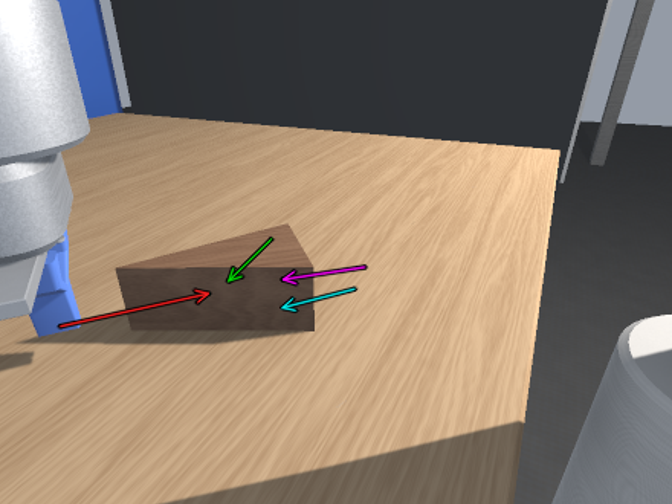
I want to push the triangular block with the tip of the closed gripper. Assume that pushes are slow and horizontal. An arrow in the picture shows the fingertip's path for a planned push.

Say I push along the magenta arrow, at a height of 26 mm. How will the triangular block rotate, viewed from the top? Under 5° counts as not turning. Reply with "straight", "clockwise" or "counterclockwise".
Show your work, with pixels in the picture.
The push goes from (364, 267) to (283, 279).
In the picture, it goes mostly left.
The center of mass is at (244, 282). Projected to the push's height, it's at (243, 271).
The push's line passes below the center of mass.
Pushing left, below the center of mass, turns it clockwise.
Answer: clockwise
